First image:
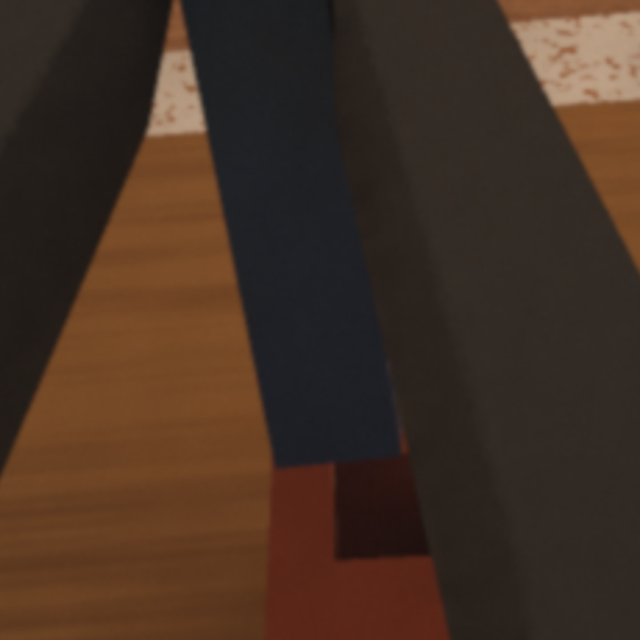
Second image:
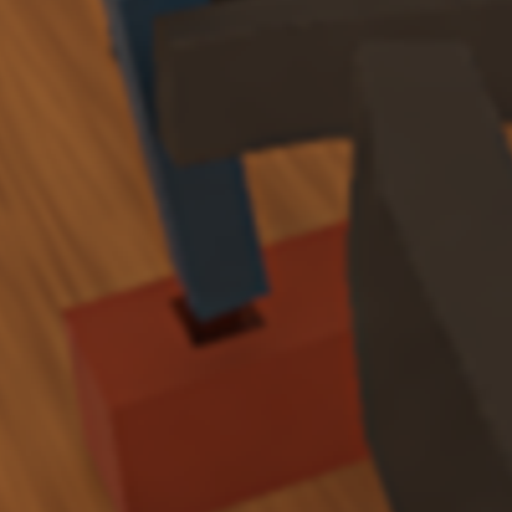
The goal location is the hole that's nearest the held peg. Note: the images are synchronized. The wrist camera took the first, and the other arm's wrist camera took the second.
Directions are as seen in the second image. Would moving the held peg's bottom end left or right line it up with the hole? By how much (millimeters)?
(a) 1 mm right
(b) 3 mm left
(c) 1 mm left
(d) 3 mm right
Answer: c

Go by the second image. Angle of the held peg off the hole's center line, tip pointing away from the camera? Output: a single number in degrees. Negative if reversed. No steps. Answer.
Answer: 7

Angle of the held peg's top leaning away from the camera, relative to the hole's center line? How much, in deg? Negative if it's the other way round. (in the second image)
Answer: -7

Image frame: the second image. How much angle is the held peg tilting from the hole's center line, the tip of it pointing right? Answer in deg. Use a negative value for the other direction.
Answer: 5

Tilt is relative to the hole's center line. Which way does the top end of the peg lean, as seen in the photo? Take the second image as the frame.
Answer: Left

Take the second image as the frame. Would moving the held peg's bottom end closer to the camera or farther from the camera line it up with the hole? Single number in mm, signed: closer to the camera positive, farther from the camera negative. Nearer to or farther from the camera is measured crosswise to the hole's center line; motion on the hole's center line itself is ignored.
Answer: -6

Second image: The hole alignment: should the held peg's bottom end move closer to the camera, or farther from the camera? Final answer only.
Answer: farther
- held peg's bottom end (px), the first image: (340, 418)
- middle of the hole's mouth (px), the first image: (395, 503)
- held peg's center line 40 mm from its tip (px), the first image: (282, 104)
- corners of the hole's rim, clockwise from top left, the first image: (332, 456), (452, 450), (463, 554), (333, 560)
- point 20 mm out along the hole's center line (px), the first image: (389, 377)
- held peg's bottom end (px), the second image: (221, 280)
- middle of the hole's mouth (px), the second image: (216, 312)
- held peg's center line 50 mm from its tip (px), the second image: (175, 88)
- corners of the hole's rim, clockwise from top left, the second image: (167, 299), (238, 276), (267, 325), (194, 349)
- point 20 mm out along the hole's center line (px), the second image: (209, 234)
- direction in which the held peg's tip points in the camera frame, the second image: [0.15, 0.67, 0.73]
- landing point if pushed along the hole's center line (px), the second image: (226, 333)
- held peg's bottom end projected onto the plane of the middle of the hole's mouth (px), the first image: (346, 503)
